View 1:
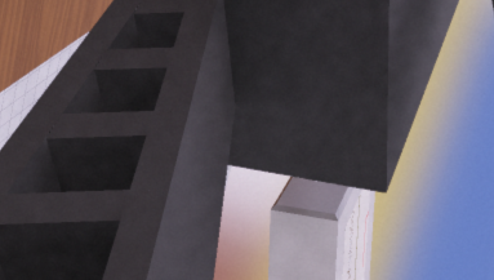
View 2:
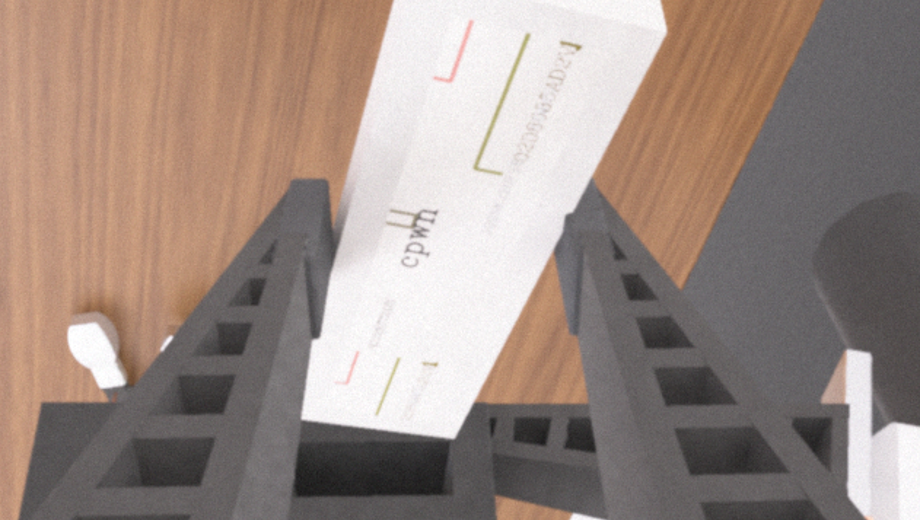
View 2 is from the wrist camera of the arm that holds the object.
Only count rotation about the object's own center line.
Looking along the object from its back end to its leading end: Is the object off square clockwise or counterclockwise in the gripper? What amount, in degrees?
Clockwise, 0.3°

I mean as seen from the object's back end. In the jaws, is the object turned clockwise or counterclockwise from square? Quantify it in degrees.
Clockwise, 0.3°
